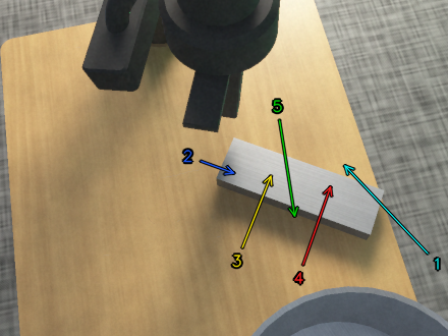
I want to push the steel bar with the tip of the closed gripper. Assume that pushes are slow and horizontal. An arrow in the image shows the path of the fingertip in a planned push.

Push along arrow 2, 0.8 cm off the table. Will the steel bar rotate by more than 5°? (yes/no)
no
